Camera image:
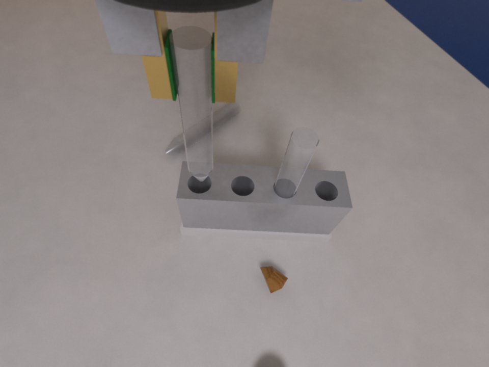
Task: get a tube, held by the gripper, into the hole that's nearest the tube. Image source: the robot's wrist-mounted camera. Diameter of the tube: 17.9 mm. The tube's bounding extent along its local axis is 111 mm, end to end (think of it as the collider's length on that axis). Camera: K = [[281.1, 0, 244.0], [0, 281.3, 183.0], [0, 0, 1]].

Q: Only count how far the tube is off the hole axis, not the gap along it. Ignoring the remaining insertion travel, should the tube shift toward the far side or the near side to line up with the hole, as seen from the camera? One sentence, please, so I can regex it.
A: It should shift toward the far side.
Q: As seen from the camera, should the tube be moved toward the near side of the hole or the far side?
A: far
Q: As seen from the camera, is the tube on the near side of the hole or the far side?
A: near
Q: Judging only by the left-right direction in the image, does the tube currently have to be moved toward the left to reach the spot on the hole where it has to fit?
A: Yes
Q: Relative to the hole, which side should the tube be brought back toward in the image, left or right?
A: Left
